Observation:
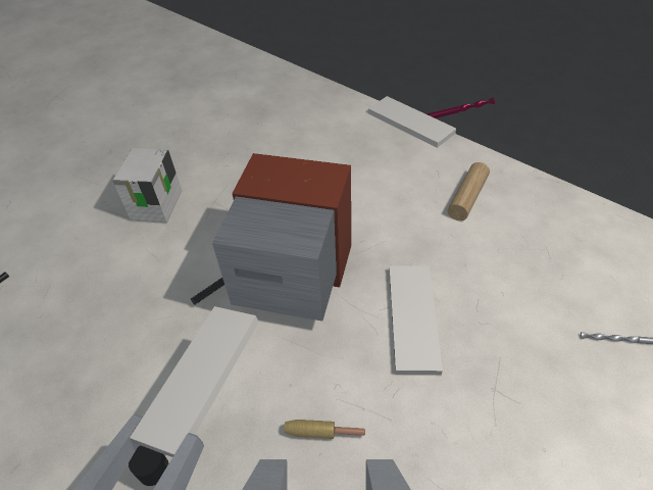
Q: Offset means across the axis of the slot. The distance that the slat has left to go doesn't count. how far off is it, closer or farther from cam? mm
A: farther, 5.7 mm
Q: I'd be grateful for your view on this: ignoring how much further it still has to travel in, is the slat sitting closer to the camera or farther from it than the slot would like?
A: farther
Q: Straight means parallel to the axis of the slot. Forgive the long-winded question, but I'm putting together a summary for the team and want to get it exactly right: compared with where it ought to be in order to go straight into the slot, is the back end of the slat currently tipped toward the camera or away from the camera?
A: Away
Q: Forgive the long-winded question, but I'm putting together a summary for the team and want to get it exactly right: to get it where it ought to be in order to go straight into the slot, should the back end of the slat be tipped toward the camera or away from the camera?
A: Toward
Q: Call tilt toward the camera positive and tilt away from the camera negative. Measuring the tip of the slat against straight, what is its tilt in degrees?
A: +3°
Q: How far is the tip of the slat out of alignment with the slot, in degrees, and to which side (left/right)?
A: 8 degrees, right
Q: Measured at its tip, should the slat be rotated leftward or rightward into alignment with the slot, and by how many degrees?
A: Leftward, 8°
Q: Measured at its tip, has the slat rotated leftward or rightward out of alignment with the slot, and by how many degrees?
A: Rightward, 8°
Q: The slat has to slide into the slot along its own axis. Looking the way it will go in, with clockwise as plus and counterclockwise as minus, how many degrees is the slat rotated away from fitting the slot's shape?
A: -10°
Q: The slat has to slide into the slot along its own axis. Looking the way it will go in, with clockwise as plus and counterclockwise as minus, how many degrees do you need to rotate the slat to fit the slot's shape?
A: +10°
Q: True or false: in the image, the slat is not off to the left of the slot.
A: False
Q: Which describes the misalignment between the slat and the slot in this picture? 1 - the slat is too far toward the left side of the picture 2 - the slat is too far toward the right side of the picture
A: 1
